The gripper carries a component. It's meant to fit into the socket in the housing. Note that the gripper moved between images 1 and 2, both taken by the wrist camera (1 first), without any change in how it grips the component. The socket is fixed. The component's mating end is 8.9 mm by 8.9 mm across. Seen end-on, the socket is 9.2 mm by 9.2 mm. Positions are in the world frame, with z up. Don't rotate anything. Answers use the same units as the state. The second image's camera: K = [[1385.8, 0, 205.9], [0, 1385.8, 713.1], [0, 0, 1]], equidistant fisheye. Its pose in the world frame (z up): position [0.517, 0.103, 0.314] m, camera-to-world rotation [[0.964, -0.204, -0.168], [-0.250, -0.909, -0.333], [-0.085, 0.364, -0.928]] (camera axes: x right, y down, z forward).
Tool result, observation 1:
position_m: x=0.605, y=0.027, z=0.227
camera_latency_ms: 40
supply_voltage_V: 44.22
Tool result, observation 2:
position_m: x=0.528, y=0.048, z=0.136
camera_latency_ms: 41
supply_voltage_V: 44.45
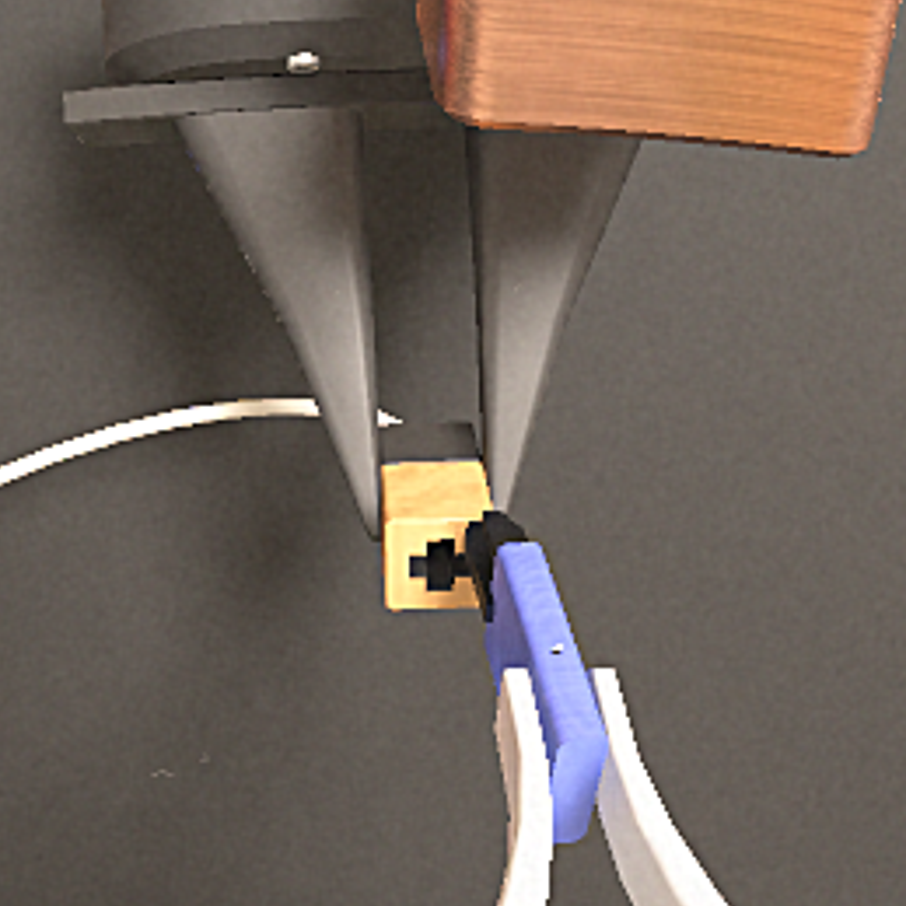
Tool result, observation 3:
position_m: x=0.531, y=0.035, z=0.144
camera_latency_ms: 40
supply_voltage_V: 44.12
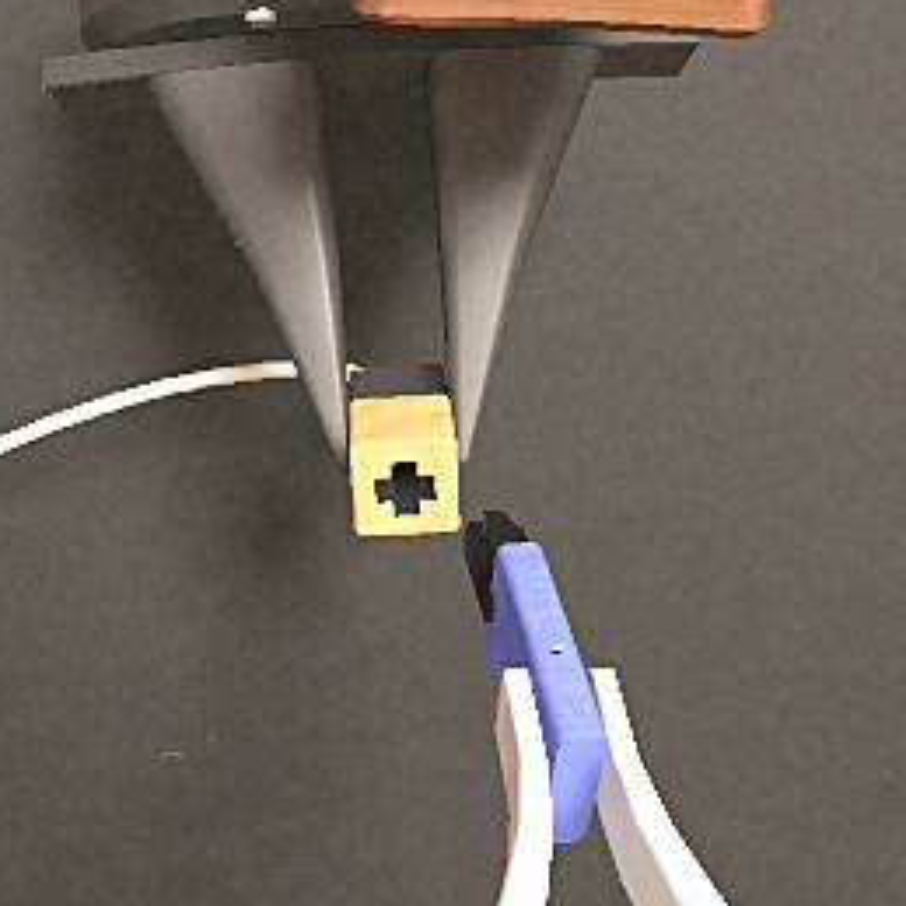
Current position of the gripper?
x=0.531, y=0.035, z=0.144
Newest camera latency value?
40 ms
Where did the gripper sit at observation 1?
x=0.605, y=0.027, z=0.227
